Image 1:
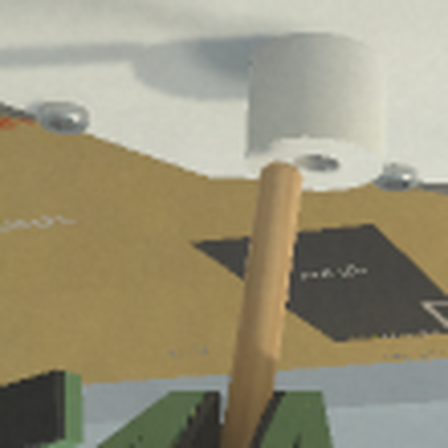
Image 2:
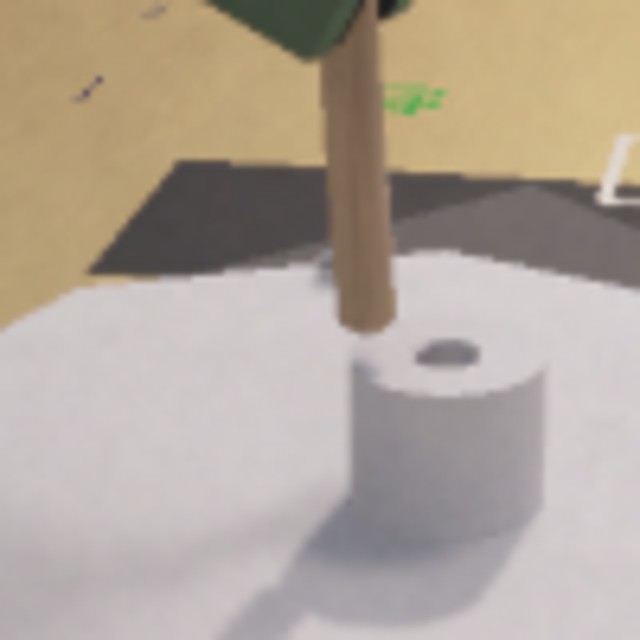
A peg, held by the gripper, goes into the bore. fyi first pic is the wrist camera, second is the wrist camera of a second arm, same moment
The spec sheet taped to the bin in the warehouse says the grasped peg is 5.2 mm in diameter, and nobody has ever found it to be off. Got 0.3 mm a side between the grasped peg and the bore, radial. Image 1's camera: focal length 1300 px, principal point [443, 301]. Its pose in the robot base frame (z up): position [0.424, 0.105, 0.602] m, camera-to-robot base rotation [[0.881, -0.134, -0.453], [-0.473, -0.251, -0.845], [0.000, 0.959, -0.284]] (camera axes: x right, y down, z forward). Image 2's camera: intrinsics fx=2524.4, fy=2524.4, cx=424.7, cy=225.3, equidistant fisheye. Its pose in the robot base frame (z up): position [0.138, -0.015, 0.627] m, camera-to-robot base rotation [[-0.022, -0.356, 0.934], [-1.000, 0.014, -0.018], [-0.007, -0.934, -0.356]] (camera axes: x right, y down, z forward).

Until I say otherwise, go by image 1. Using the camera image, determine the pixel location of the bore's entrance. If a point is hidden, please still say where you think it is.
[314, 165]

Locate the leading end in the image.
[282, 167]

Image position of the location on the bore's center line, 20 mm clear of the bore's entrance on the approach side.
[310, 319]

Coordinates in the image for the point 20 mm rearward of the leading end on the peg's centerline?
[259, 326]

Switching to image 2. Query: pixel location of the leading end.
[367, 326]

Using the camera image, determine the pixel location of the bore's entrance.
[446, 353]

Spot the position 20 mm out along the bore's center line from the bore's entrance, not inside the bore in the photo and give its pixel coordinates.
[446, 134]

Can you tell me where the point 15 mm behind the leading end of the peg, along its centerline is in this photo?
[356, 167]

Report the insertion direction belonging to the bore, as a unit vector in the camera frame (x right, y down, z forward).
[0.01, 0.93, 0.36]

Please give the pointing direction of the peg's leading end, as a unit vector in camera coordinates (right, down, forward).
[0.05, 0.90, 0.43]

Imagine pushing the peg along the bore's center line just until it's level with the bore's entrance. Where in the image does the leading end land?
[368, 354]

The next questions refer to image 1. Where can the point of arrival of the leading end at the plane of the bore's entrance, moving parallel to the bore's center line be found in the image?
[283, 146]

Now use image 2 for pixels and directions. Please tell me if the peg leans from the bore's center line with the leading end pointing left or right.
right

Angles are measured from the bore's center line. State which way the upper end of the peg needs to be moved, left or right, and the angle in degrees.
Right, 3 degrees

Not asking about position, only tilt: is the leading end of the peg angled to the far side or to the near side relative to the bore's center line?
far side

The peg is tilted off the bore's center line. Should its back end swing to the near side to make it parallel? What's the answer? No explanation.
no

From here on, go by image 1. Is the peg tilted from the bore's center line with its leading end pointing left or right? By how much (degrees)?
right, 5 degrees

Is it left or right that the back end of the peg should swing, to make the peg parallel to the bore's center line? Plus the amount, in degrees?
right, 5 degrees

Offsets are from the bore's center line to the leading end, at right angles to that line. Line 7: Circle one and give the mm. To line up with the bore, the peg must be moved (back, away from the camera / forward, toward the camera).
Back, away from the camera, 5.6 mm

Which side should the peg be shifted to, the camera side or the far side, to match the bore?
The far side, 5.6 mm.
